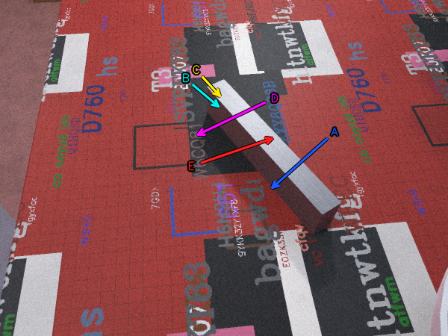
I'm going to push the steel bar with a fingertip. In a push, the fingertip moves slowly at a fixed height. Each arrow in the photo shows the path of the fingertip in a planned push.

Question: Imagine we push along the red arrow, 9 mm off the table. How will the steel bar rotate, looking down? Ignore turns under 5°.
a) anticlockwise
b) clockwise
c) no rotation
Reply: b
